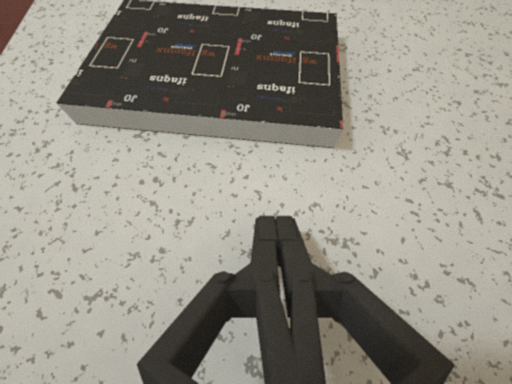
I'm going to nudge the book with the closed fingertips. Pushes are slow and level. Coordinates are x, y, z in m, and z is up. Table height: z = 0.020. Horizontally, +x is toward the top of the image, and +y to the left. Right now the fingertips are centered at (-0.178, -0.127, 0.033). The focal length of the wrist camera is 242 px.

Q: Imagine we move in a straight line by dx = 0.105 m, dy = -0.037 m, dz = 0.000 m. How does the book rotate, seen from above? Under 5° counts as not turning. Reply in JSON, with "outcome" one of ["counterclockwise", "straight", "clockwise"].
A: {"outcome": "counterclockwise"}
